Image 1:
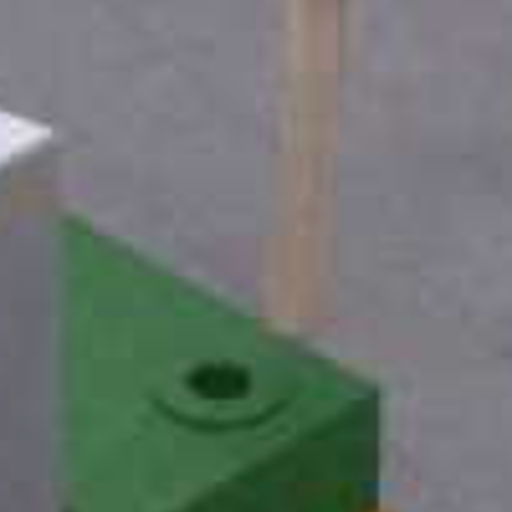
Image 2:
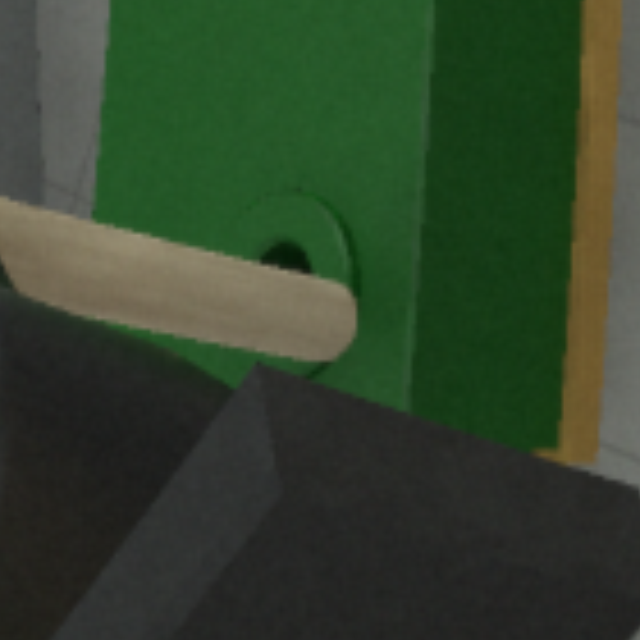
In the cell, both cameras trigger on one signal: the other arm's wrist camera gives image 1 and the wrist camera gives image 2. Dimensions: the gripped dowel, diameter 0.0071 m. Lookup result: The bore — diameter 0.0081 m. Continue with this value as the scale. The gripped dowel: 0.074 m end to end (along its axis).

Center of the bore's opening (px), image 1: (220, 379)
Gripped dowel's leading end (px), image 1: (293, 330)
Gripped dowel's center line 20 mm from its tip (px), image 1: (305, 182)
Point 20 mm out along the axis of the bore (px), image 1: (218, 245)
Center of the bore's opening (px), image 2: (277, 286)
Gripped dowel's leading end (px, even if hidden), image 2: (326, 322)
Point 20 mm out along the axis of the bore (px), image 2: (102, 275)
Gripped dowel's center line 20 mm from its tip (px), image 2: (184, 291)
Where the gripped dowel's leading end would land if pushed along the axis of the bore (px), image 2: (357, 323)
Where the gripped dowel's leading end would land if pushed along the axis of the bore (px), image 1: (293, 354)
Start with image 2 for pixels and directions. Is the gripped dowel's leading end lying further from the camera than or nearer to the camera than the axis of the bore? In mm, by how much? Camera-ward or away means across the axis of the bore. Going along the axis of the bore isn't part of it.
Nearer, 10.3 mm
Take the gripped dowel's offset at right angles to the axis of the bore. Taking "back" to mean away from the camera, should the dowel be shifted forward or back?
back
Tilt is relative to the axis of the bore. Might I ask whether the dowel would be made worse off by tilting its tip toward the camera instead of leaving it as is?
No
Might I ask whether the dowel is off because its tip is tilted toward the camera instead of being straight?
No
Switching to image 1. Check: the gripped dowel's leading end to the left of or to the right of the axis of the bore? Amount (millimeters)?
Right, 9.3 mm
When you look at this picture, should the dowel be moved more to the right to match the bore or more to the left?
left
